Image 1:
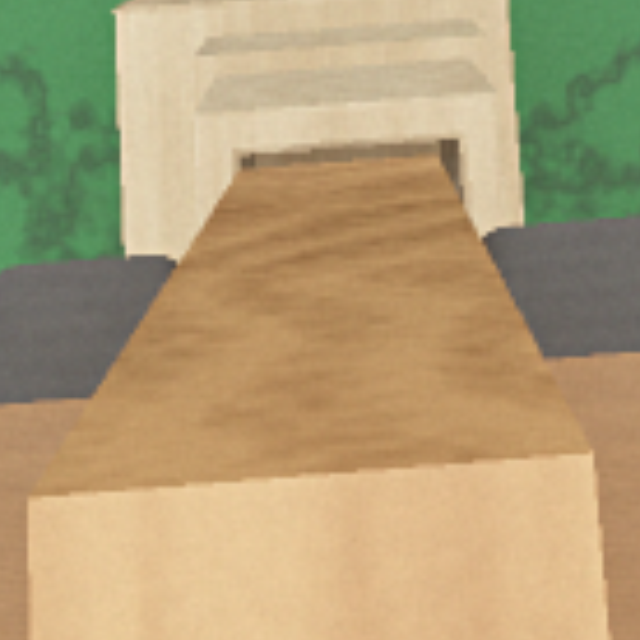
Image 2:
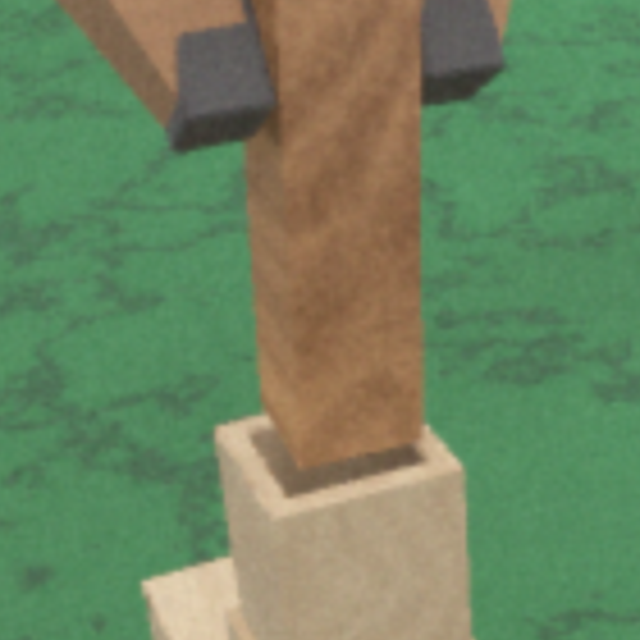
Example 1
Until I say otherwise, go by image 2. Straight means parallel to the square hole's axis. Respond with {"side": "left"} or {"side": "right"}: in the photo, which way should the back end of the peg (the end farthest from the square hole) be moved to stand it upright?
{"side": "left"}

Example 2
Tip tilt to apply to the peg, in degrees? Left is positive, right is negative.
-1.7°

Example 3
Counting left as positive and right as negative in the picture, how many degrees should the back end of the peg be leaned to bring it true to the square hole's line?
1.7°

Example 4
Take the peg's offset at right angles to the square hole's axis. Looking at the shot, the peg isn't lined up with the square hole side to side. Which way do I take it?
Left

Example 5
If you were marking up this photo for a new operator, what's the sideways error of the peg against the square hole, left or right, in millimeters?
Right, 1.0 mm

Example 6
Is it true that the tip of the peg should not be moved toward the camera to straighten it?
No
